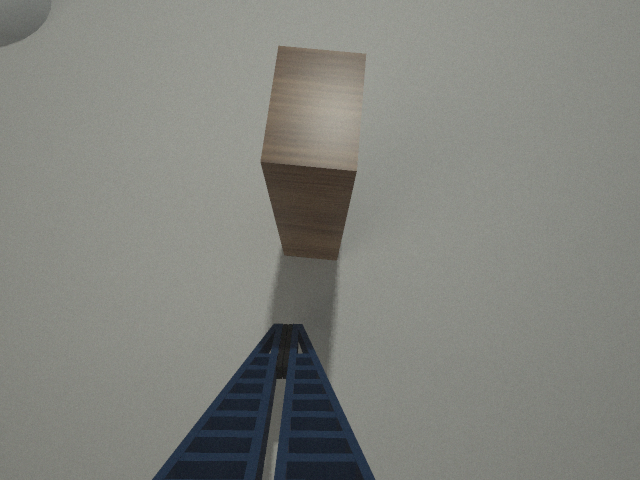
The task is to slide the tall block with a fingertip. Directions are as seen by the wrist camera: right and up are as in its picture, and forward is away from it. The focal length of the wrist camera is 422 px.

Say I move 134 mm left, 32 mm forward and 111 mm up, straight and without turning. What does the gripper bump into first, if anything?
Nothing
